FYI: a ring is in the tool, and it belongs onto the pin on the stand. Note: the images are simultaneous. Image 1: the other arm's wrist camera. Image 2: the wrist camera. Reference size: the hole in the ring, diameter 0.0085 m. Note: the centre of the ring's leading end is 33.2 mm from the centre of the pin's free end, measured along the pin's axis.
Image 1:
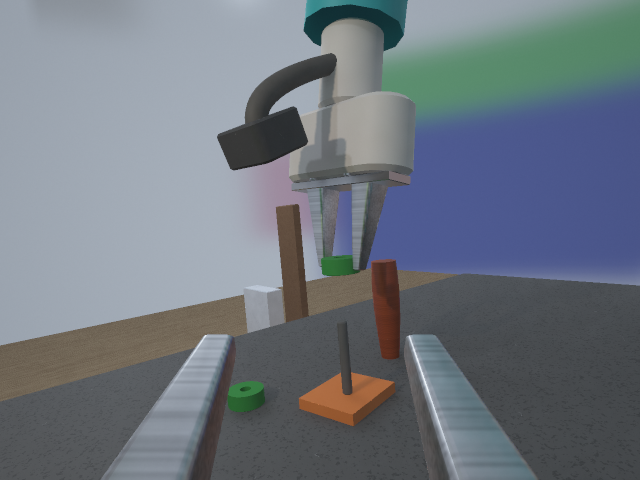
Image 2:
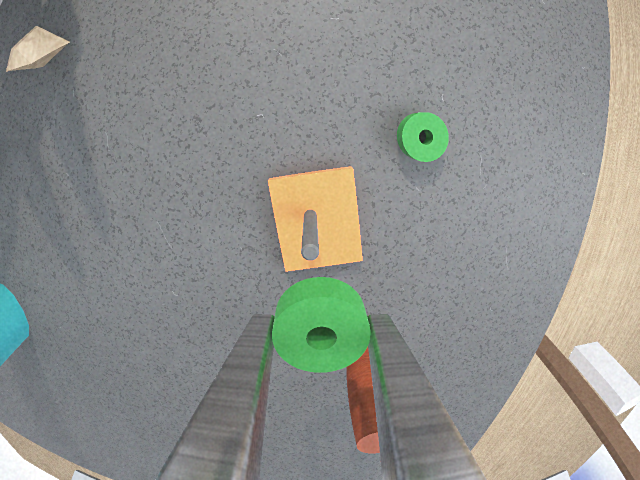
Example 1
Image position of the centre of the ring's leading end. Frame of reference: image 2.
(320, 315)
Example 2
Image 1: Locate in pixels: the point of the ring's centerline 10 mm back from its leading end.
(340, 258)
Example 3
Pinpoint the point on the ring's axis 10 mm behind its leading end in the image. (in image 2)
(321, 336)
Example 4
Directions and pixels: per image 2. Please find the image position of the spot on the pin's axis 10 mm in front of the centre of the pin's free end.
(310, 264)
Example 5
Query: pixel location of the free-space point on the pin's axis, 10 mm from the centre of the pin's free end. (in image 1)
(340, 307)
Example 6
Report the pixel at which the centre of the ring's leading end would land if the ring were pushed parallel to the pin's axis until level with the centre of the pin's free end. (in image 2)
(317, 267)
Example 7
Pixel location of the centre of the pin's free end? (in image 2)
(310, 253)
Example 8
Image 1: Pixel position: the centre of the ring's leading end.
(341, 272)
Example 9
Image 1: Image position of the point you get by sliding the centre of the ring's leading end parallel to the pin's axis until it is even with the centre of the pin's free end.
(344, 318)
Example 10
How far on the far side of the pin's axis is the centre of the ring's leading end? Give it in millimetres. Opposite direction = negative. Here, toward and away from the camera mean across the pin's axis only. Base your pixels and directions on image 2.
7
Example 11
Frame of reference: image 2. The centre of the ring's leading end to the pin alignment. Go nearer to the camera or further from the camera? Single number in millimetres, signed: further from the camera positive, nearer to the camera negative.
-7
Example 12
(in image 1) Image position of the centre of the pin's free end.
(341, 321)
